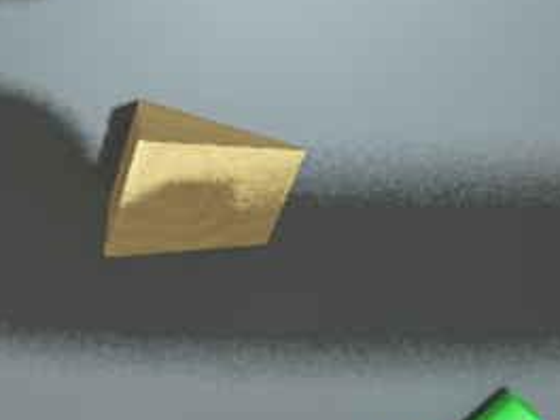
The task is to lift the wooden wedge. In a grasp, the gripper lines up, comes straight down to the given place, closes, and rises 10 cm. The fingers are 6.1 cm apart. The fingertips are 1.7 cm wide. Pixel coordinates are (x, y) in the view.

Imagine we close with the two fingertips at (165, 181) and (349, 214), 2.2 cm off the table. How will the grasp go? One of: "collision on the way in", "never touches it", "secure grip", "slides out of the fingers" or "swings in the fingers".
collision on the way in
